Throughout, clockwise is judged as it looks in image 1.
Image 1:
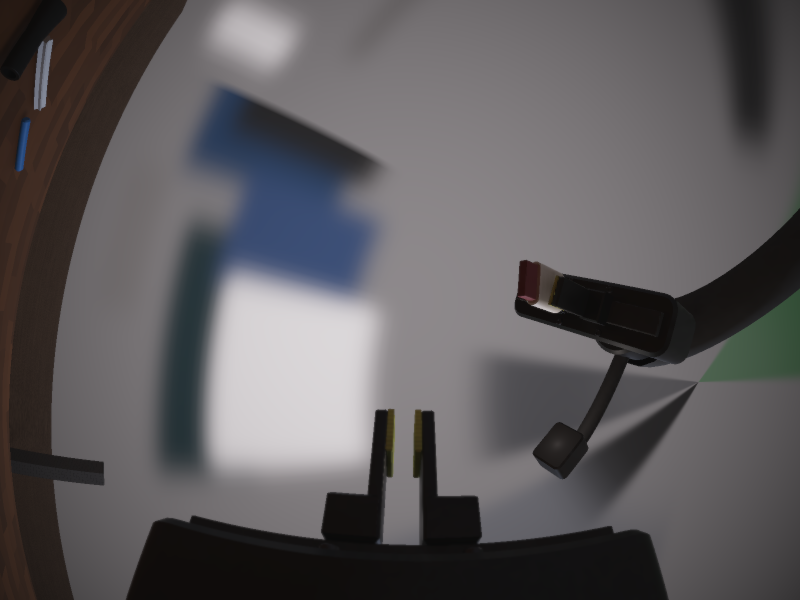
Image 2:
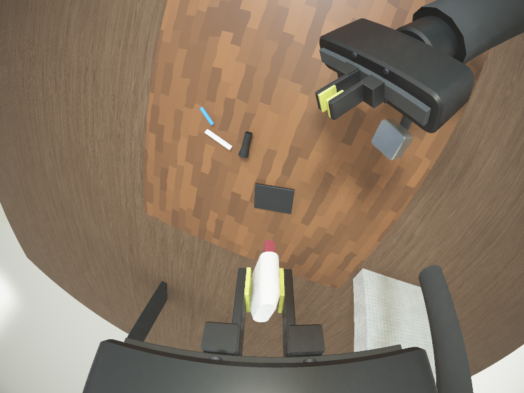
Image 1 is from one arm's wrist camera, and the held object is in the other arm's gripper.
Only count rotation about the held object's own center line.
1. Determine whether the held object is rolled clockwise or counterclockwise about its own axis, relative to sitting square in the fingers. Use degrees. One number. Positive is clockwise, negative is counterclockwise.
-16
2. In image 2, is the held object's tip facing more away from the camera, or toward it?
away
